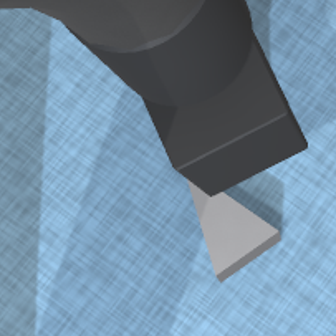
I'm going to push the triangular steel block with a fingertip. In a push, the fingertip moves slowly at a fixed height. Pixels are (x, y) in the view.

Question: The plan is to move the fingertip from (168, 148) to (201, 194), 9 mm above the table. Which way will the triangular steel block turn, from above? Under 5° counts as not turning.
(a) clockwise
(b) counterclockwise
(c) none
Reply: c
